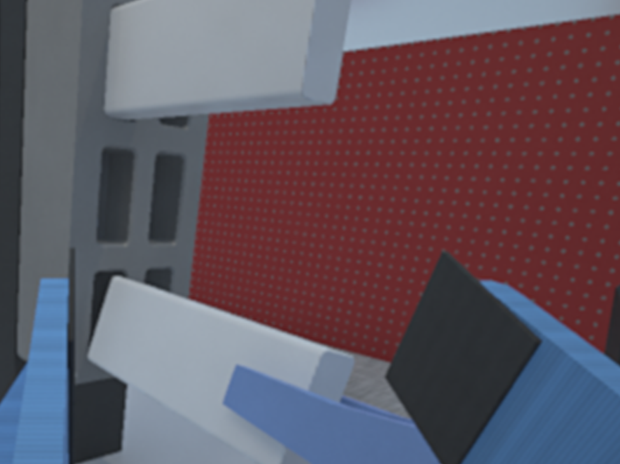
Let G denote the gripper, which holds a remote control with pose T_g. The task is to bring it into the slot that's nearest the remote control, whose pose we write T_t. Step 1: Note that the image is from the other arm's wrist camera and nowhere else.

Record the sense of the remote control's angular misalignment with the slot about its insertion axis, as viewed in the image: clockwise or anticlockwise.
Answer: clockwise
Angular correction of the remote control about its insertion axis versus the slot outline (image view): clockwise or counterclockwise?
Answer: counterclockwise
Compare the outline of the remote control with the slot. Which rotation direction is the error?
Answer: Clockwise
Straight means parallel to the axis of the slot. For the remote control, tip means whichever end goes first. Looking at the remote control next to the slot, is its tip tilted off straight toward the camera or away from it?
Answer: Its tip is tilted off away from the camera.
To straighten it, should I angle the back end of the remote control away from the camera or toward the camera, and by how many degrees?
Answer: Away from the camera, 5 degrees
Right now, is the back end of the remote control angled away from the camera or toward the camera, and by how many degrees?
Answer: Toward the camera, 5 degrees
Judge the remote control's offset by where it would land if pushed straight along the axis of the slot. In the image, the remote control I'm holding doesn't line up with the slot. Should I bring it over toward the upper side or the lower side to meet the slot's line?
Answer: upper
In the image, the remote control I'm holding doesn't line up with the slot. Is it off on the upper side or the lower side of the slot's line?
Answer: lower
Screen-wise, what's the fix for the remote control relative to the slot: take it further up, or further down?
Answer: Take it further up on the screen.
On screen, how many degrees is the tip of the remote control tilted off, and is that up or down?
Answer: 3°, up
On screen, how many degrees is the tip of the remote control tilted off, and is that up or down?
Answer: 3°, up
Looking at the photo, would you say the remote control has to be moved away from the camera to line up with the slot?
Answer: No
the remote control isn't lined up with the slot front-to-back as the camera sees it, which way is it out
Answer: back, away from the camera
